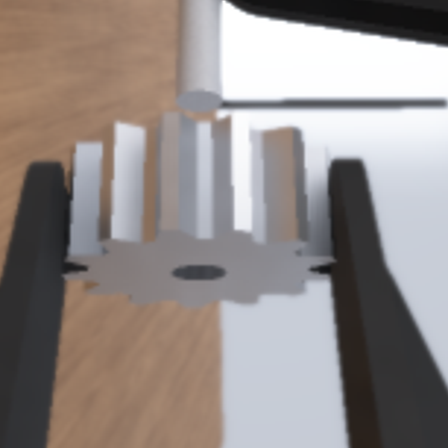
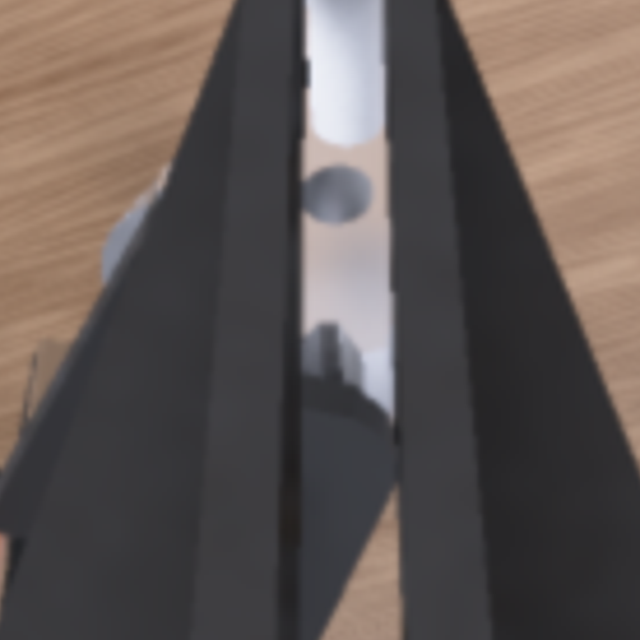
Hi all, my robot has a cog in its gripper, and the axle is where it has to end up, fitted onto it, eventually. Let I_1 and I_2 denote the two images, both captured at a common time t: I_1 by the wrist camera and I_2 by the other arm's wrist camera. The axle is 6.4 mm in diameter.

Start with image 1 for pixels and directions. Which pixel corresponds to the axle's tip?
(199, 101)

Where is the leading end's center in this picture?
(199, 165)

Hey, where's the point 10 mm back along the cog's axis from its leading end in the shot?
(199, 242)

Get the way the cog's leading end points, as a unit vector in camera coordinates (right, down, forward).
[-0.02, -0.86, 0.51]

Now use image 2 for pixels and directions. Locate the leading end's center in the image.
(337, 194)

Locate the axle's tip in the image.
(348, 117)

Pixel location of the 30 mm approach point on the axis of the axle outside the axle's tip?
(355, 339)

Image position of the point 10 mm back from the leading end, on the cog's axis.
(343, 268)

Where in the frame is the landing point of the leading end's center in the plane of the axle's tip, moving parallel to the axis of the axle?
(334, 117)

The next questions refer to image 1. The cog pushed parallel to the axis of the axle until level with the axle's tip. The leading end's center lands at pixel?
(199, 97)

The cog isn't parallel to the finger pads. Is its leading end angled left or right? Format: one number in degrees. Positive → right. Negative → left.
0

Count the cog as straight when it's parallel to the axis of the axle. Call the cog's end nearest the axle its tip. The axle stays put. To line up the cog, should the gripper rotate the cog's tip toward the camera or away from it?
Rotate the tip 2° away from the camera.

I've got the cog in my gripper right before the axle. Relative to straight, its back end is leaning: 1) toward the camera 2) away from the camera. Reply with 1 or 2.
2

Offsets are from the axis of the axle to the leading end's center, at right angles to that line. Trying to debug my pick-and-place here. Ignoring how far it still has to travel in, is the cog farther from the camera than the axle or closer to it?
Closer

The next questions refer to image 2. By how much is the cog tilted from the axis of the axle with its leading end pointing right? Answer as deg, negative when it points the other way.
-2
